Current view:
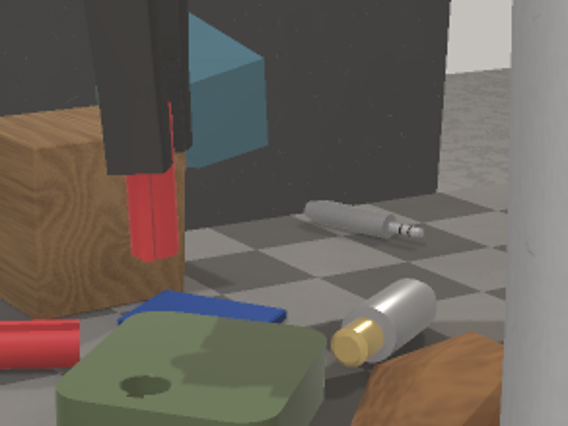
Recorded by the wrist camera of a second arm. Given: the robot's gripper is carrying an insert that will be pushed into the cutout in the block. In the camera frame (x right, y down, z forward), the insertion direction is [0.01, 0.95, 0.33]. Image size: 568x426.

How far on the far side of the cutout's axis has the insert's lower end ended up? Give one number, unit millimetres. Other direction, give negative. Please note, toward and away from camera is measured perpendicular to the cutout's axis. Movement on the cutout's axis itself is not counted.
+10

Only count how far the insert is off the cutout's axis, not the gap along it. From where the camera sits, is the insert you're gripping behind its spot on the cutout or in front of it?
Behind

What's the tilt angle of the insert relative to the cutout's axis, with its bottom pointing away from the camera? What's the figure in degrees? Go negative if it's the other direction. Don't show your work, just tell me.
+2.3

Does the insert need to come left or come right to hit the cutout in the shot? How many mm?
Left, 2 mm

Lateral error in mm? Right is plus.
2 mm

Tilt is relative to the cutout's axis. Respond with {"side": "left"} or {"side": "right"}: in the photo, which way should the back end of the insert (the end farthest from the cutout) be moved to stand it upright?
{"side": "right"}

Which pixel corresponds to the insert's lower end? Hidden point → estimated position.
(155, 251)

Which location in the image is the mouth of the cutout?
(145, 384)

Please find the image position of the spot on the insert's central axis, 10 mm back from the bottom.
(152, 210)

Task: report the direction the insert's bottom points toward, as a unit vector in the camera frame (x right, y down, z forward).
[0.07, 0.93, 0.36]

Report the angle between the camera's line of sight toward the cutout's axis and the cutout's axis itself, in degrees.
67.7°

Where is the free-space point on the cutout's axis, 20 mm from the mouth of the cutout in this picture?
(145, 304)

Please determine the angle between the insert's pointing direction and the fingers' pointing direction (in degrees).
4.1°

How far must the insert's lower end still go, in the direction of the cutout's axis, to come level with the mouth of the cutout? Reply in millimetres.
30 mm

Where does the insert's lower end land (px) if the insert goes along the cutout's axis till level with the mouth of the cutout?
(155, 368)

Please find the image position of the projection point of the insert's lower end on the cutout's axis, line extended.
(145, 263)

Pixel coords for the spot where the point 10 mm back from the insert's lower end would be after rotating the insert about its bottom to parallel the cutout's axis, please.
(155, 210)
